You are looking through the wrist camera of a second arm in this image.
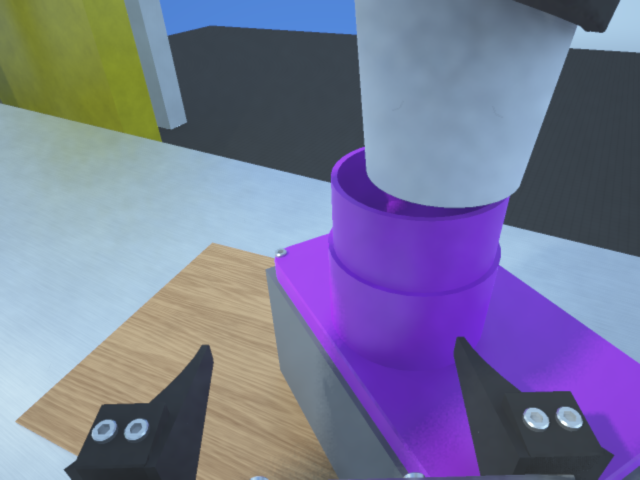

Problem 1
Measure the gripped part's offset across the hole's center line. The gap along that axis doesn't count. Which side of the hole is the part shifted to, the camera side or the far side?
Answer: The camera side, 7.9 mm.
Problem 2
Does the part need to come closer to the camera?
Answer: No.
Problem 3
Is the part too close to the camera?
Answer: Yes.
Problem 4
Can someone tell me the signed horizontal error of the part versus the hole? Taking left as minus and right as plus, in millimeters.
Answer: +7.6 mm
